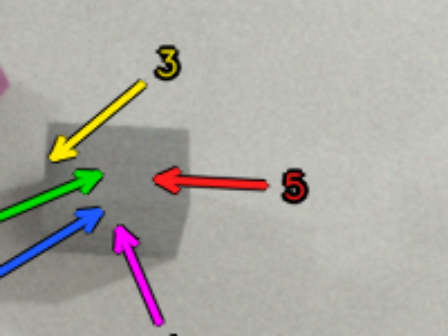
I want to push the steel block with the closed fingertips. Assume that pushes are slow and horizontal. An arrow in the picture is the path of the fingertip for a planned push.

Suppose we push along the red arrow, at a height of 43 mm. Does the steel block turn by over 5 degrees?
No
